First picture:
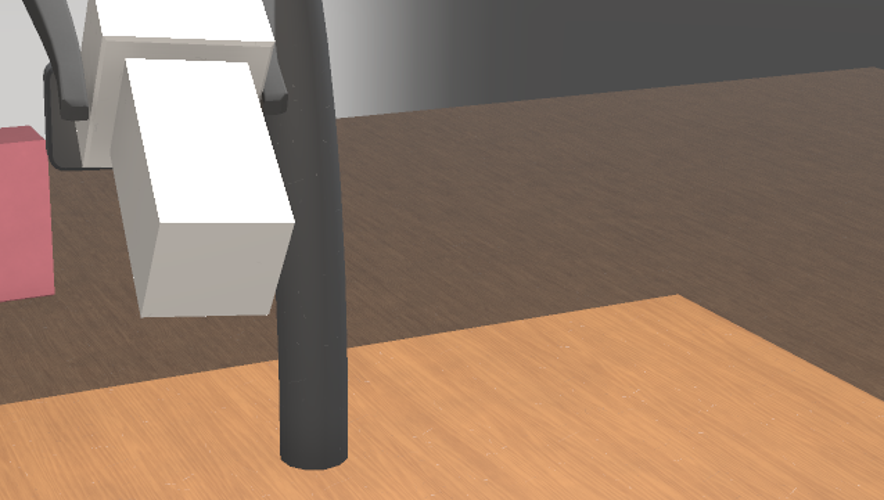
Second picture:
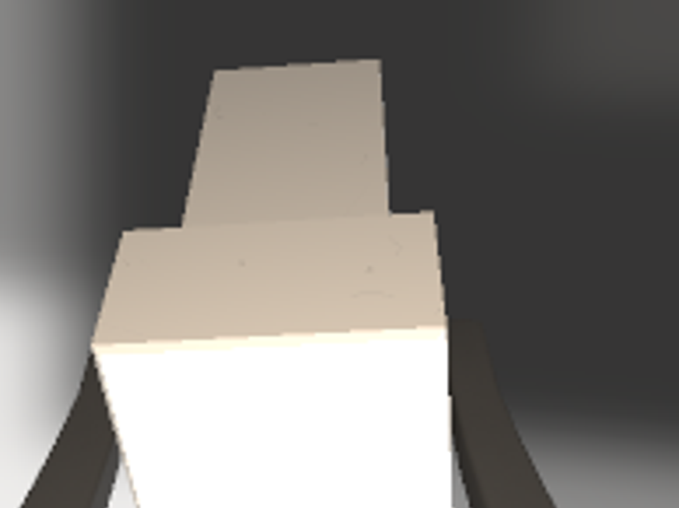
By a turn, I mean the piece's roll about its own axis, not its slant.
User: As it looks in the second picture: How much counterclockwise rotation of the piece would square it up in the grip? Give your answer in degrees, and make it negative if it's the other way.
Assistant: -6
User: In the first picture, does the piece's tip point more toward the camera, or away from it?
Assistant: toward
